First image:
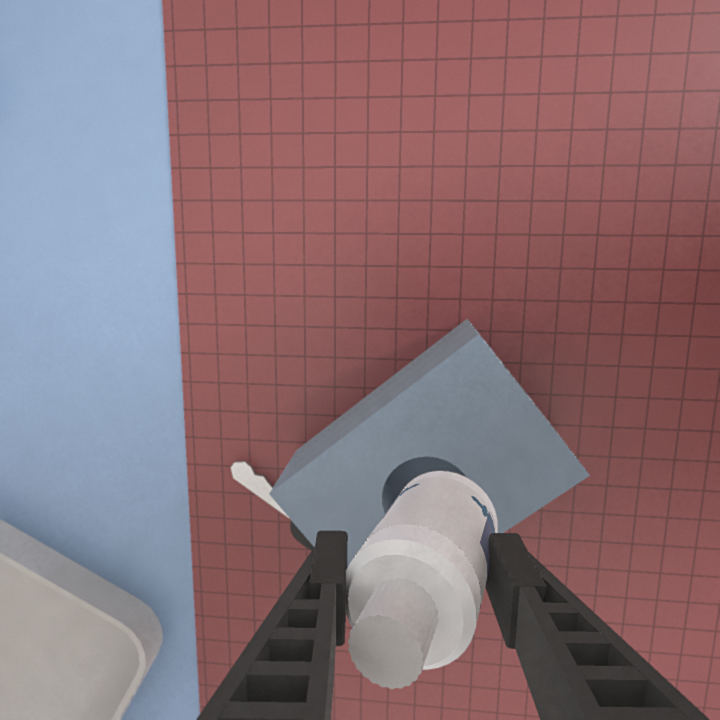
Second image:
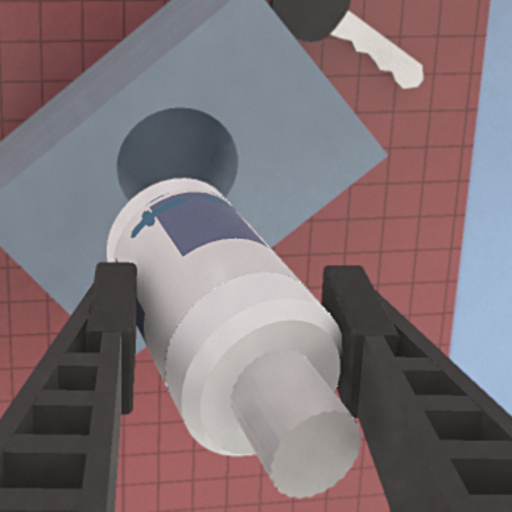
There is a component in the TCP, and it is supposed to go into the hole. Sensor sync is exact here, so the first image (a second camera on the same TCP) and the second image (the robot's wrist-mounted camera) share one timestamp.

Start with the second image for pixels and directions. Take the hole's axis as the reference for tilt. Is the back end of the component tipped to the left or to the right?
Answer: right
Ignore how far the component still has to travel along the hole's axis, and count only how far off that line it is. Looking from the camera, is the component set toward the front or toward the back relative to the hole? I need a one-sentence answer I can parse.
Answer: It is set toward the back.
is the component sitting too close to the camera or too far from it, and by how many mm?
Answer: too far from the camera, 4.0 mm
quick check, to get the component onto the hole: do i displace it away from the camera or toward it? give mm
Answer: toward the camera, 4.0 mm
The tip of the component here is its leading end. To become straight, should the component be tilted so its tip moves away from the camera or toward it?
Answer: It should be tilted so its tip moves away from the camera.
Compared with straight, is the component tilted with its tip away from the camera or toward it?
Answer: It's tilted with its tip toward the camera.
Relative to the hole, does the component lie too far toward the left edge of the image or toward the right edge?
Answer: It lies too far toward the left edge.
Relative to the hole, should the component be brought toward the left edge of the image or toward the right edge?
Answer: It should be brought toward the right edge.
